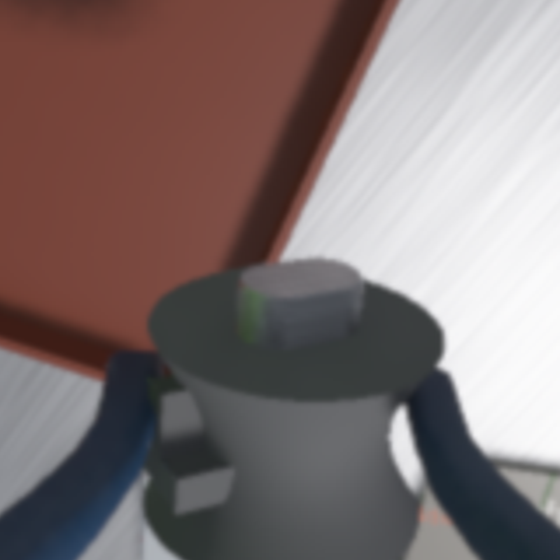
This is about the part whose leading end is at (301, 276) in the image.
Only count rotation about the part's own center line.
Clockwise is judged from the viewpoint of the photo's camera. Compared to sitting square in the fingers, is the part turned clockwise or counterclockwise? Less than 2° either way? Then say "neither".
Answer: counterclockwise
